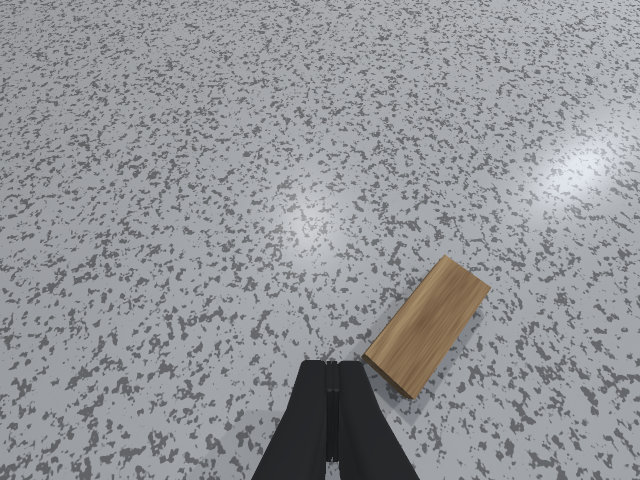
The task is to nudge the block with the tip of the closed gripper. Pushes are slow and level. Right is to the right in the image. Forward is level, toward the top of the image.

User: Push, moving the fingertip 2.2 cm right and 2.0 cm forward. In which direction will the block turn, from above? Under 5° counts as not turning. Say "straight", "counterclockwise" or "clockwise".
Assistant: clockwise
